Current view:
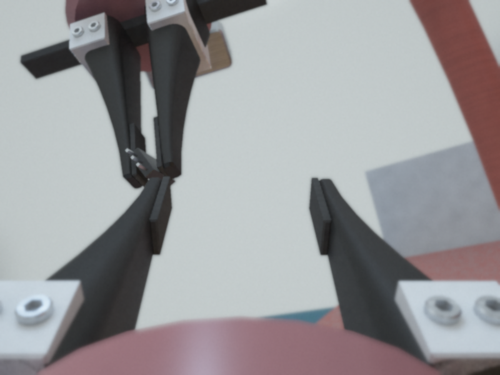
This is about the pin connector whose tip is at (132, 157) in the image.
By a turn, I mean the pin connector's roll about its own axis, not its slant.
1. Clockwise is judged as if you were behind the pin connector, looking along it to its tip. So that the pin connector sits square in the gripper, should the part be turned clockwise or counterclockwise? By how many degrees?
Counterclockwise, 26°
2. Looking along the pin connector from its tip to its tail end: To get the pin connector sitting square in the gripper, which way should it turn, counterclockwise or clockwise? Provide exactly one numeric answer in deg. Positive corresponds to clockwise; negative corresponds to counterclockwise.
26
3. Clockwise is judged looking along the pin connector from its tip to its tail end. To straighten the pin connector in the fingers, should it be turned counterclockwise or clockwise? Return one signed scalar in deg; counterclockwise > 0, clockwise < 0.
-26
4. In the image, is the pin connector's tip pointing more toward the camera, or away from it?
Toward
